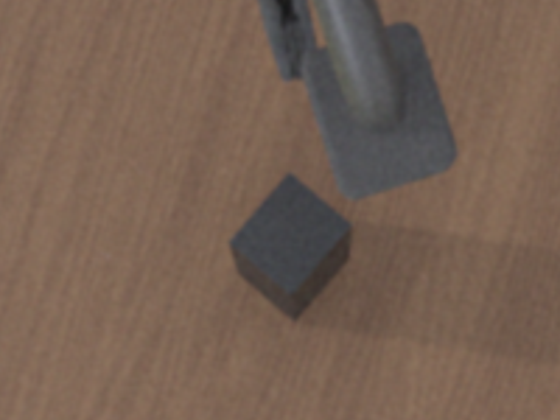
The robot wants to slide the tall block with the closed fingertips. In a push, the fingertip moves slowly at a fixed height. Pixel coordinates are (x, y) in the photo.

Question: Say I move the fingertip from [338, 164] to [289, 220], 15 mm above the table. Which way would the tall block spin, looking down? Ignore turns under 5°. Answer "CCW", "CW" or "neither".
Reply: CCW
